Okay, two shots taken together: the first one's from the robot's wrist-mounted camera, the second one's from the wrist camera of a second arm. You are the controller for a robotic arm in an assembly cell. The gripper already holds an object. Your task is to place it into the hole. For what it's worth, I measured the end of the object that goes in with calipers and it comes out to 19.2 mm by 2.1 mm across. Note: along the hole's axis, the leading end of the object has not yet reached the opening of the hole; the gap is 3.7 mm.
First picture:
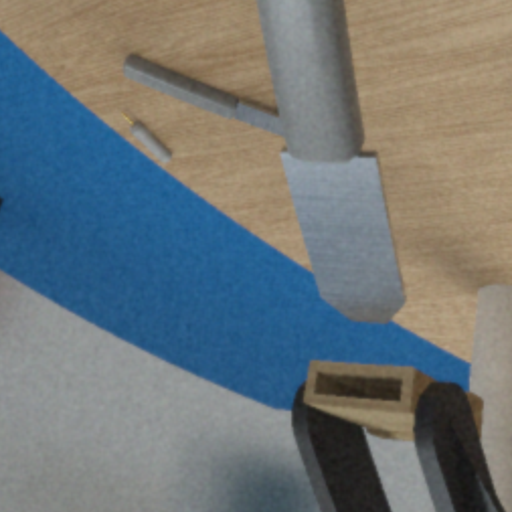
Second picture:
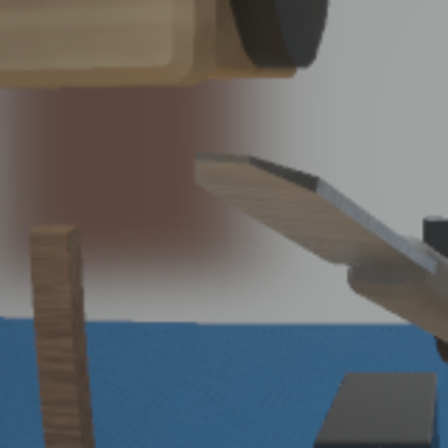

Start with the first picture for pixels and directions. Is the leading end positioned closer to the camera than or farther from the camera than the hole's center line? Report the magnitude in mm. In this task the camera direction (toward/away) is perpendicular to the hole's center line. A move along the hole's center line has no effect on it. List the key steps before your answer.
The first picture: leading end at x=369, y=320, hole at x=357, y=386
The second picture: leading end at x=222, y=158, hole at x=187, y=34
Let g be the gap along the axis, d the offset away from the first picture's camera, and s the offset downward in the first picture
s ≈ -15.0 mm
In the first picture it looks 3.6 mm out along the axis: 0.55 g + 0.83 d + 0.06 s = 3.6
In the second picture it looks 6.9 mm out along the axis: 0.38 g - 0.77 d - 0.52 s = 6.9
Solving: g = 3.7 mm, d = 3.0 mm
Answer: Farther, 3.0 mm

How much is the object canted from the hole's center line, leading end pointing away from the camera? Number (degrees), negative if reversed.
+4

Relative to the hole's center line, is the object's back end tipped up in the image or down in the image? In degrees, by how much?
Up, 27 degrees
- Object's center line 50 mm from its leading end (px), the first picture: x=326, y=145
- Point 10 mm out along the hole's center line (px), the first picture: x=333, y=374
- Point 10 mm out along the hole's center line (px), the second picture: x=216, y=40
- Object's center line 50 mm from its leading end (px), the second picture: x=386, y=265
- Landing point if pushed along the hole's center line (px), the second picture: x=211, y=159
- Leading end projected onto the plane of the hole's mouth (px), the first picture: x=377, y=325

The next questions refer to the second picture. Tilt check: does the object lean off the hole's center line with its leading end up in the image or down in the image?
Up

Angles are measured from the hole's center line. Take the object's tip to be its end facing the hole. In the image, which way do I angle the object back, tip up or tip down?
Tip down

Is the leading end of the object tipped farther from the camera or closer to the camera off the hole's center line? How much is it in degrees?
Farther, 16 degrees

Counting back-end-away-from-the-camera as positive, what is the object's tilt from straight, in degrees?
-16 degrees
